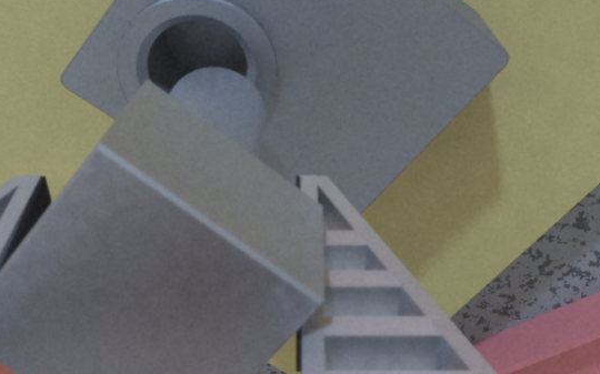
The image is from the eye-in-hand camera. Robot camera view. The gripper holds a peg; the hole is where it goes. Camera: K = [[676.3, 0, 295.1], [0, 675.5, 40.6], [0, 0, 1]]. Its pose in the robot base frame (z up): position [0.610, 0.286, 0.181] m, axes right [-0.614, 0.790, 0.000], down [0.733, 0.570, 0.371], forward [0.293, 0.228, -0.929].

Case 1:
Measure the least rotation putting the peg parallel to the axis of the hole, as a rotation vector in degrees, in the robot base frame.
[-6, 4, 0]

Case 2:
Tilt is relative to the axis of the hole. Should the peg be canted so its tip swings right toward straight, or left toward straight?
Left

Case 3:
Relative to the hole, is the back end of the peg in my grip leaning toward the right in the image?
No

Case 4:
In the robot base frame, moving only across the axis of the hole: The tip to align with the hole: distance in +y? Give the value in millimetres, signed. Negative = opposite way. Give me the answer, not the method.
-7.5

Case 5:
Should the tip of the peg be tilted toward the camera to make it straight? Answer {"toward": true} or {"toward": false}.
{"toward": true}

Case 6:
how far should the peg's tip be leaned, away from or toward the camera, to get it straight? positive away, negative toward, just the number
-6°

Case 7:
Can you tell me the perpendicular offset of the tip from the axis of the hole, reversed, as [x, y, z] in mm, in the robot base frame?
[-1.5, -7.5, 0.0]

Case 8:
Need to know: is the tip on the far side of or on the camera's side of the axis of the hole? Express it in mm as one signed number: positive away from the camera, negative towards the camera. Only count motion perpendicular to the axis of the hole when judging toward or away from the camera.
4.1

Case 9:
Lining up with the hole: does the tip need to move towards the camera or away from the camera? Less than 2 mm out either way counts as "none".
Towards

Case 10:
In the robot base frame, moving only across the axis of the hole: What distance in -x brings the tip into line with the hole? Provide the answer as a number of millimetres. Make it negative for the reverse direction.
1.5

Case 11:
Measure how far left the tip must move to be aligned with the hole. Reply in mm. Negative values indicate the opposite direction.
6.5

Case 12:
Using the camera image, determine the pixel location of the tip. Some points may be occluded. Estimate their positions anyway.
(217, 111)

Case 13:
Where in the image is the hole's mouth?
(196, 71)

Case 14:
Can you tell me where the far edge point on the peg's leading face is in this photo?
(206, 146)

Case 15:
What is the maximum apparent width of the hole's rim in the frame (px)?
102 px

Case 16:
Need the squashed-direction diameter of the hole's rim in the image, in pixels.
91 px

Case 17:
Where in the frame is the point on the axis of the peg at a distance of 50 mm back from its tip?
(165, 242)

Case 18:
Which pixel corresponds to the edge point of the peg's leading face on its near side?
(227, 75)

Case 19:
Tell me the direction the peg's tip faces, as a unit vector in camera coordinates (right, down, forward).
[0.03, -0.26, 0.97]

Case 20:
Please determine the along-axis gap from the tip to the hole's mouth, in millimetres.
7.5 mm

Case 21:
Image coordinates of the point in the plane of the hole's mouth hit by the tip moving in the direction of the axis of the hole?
(220, 95)

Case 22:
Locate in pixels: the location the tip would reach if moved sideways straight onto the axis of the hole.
(191, 86)
